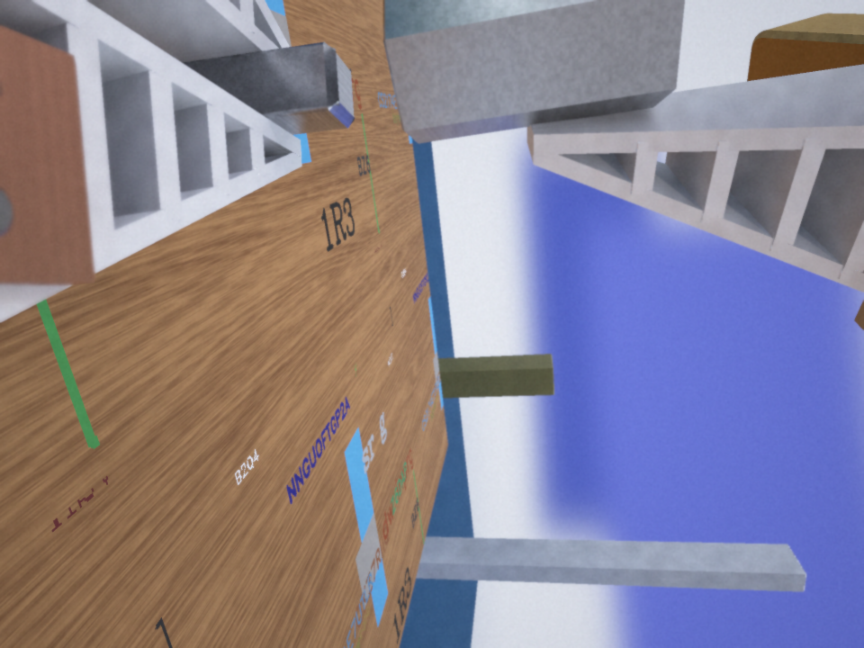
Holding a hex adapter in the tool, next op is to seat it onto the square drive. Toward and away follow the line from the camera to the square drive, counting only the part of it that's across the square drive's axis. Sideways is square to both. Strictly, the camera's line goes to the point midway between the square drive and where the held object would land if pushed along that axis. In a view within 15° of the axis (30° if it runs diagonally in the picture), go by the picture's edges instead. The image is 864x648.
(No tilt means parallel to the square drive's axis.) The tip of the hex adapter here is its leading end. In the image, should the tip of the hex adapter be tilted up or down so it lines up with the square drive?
up
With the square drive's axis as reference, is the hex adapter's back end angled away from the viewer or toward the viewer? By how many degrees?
1.4° away
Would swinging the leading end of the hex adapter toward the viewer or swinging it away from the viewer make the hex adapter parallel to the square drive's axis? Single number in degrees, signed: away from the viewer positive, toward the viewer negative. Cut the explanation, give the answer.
1.4
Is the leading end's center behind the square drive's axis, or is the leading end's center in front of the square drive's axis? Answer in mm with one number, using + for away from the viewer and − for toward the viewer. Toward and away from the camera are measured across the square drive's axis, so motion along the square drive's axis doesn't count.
-3.5
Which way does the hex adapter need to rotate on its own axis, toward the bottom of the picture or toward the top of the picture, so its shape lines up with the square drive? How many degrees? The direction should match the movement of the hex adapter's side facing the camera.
7.1° up
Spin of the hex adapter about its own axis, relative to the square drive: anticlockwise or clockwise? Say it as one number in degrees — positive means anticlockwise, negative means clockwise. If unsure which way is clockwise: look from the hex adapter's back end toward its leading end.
7.1
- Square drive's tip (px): x=345, y=86
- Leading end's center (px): x=401, y=66
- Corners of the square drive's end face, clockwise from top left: x=334, y=47, x=351, y=69, x=355, y=121, x=338, y=104
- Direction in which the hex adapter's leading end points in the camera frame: [-0.98, 0.10, 0.16]
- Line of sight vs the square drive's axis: 74.2°
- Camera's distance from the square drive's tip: 8.9 cm
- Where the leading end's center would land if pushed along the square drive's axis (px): x=336, y=75
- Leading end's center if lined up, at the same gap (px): x=406, y=78
